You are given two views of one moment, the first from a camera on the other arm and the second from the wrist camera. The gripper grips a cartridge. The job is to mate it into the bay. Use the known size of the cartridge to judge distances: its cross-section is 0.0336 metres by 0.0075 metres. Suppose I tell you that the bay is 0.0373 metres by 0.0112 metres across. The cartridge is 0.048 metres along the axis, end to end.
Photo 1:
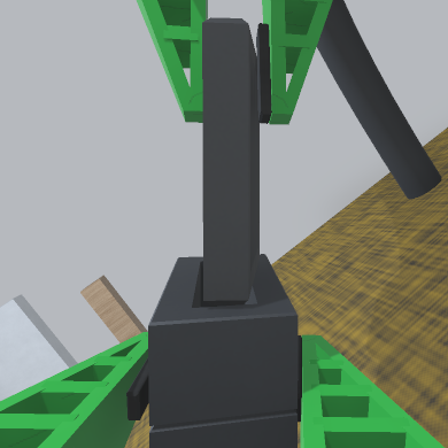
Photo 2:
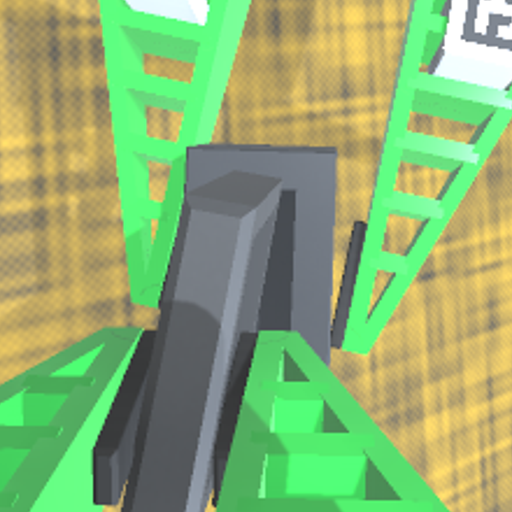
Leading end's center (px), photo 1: x=236, y=281
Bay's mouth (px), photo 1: x=223, y=278
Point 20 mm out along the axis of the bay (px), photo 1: x=223, y=185
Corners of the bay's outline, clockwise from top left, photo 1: x=200, y=261, x=244, y=259, x=257, y=303, x=191, y=308
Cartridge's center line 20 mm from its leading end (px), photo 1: x=236, y=184
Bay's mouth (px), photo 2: x=254, y=312
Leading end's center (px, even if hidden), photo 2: x=238, y=284
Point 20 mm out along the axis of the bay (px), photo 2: x=241, y=345
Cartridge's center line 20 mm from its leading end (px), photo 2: x=222, y=311
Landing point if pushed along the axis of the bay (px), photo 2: x=239, y=283
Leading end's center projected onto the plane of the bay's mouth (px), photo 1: x=236, y=283
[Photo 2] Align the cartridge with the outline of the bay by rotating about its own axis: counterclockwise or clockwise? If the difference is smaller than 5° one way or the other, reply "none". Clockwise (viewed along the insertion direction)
Counterclockwise
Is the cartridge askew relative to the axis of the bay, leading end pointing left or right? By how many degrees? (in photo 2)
0°
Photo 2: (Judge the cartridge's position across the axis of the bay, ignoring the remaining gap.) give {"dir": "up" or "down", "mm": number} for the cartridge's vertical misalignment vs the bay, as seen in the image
{"dir": "up", "mm": 4.3}
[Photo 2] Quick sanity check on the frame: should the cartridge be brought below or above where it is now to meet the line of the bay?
Below
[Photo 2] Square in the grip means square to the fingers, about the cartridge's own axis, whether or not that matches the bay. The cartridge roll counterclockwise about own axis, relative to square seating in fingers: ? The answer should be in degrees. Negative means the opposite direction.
-8
